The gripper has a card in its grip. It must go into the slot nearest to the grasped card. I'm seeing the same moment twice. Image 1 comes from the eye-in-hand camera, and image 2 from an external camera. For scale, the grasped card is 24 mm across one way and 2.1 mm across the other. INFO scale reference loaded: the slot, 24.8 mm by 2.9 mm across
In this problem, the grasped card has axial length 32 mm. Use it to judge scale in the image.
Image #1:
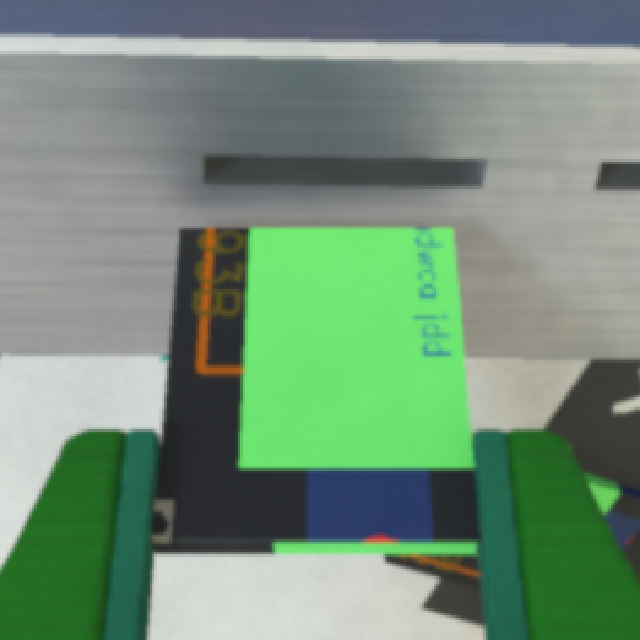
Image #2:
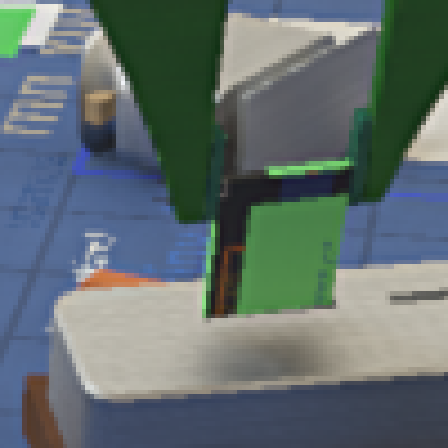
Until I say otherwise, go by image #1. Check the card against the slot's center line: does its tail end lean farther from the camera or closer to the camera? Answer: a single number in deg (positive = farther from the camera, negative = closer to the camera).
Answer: 7.9
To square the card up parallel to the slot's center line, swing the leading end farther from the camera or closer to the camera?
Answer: farther
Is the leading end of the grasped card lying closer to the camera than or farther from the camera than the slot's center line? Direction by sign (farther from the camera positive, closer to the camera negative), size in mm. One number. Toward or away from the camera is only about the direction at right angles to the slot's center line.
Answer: 4.2
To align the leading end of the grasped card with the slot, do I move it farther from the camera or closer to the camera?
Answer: closer
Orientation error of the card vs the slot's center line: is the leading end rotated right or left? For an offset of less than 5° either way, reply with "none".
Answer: none
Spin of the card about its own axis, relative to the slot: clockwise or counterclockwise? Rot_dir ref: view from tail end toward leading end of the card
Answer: counterclockwise
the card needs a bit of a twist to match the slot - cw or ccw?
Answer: cw
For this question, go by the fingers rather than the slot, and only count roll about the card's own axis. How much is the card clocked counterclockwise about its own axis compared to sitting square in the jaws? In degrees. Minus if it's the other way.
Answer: 0.0
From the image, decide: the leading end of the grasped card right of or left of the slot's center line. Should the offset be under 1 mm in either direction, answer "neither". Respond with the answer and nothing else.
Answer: left
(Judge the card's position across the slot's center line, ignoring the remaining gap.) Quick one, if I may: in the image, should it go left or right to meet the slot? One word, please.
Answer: right
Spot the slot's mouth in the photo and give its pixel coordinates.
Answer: [344, 172]
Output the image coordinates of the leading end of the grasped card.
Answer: [316, 234]
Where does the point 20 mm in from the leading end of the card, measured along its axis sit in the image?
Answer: [316, 416]
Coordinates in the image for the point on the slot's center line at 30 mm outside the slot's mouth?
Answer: [362, 418]
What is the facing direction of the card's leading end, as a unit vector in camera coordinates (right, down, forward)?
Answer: [0.00, -0.84, 0.55]
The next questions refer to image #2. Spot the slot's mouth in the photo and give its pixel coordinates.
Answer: [270, 308]
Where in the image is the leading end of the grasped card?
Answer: [266, 308]
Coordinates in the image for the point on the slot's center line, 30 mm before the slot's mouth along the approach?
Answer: [286, 166]
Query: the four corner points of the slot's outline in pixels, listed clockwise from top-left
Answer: [202, 309], [334, 298], [338, 307], [206, 318]
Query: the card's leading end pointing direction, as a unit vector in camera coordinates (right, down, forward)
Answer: [-0.07, 0.72, 0.69]
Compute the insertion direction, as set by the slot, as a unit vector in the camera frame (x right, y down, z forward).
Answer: [-0.06, 0.81, 0.59]
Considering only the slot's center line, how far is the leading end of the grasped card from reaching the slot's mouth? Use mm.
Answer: 3.1 mm
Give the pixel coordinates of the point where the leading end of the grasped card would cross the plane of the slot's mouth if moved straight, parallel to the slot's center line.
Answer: [264, 323]
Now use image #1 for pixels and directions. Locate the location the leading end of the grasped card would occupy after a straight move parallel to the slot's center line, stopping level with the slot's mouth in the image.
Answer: [315, 213]
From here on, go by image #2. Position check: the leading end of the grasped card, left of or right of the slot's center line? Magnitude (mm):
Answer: 0.8 mm left
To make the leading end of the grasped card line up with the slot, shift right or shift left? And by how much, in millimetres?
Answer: 0.8 mm right
